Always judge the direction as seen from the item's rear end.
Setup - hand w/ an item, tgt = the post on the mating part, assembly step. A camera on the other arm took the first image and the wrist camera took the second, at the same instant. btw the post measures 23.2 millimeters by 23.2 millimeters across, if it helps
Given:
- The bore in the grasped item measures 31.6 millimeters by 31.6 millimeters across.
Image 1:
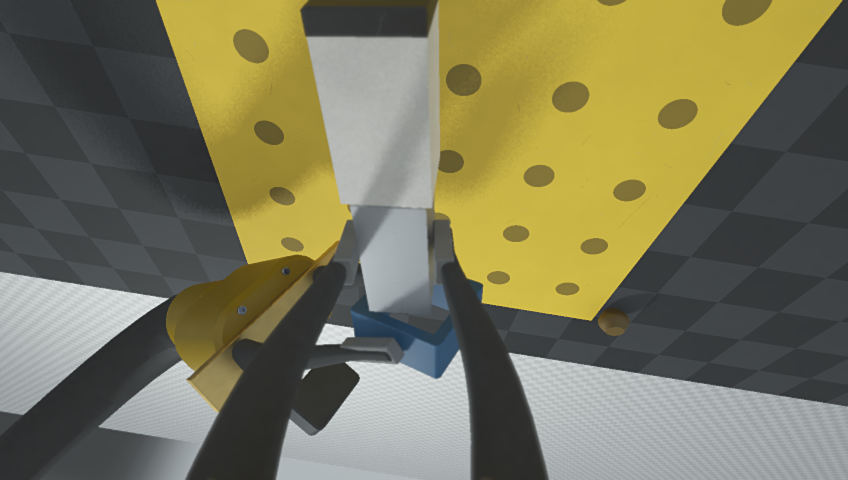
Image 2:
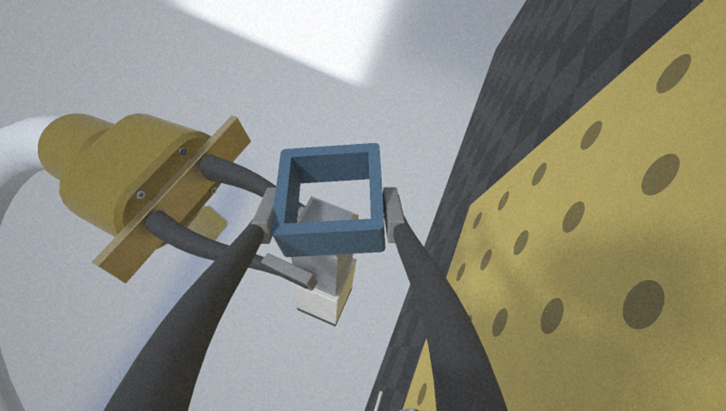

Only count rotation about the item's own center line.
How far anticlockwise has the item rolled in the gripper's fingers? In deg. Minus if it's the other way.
0
